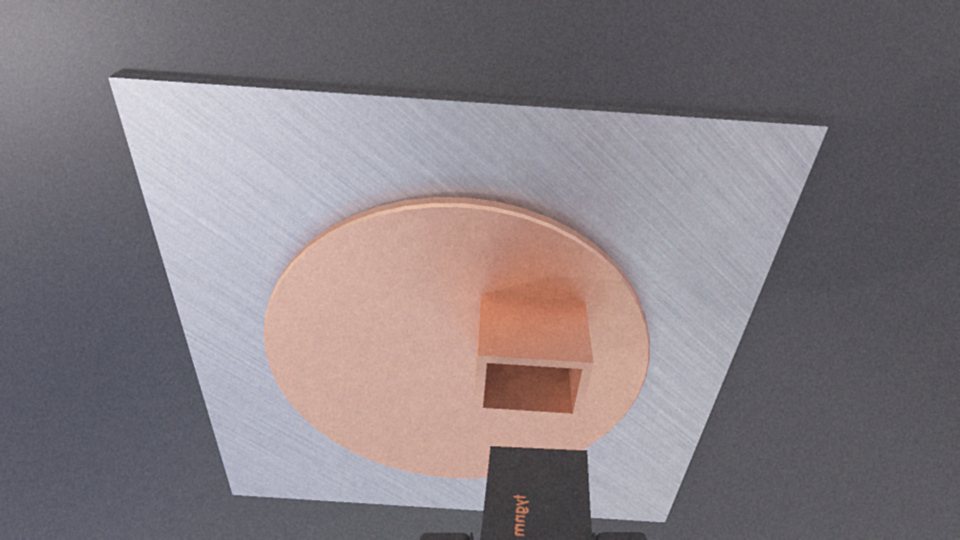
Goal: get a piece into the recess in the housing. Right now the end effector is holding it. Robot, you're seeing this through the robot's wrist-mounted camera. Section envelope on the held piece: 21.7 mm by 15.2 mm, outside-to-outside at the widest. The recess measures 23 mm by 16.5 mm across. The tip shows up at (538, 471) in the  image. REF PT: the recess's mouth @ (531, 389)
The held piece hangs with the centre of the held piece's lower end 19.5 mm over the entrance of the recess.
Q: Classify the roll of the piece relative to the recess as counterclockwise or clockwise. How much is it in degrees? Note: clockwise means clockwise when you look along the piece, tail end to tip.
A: Counterclockwise, 6°

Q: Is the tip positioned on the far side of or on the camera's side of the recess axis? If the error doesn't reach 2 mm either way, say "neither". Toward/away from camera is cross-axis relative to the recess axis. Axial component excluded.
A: Far side

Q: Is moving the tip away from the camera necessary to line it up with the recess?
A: No

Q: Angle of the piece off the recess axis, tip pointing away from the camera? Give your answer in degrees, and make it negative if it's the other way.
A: 6

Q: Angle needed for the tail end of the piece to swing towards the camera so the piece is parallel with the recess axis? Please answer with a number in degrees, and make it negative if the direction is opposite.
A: -6

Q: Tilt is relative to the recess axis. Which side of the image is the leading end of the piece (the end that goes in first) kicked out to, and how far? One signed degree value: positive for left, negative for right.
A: -3°

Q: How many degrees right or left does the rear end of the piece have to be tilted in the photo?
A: 3° right.

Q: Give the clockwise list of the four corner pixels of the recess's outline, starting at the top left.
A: (486, 362), (582, 368), (572, 413), (482, 408)

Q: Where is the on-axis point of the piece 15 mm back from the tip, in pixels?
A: (536, 527)

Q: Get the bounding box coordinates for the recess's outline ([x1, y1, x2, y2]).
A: [482, 362, 582, 413]

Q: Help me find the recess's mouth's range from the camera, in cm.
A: 16.8 cm

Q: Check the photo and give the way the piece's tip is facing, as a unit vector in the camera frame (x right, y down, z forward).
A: [0.09, -0.53, 0.84]

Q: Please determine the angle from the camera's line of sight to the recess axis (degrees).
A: 48°

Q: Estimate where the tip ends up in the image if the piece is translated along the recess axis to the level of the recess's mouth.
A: (535, 405)

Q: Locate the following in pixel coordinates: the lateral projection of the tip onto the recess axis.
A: (533, 454)

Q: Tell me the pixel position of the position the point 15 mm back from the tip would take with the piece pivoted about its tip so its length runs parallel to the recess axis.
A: (540, 531)

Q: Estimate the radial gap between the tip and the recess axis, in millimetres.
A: 6.2 mm
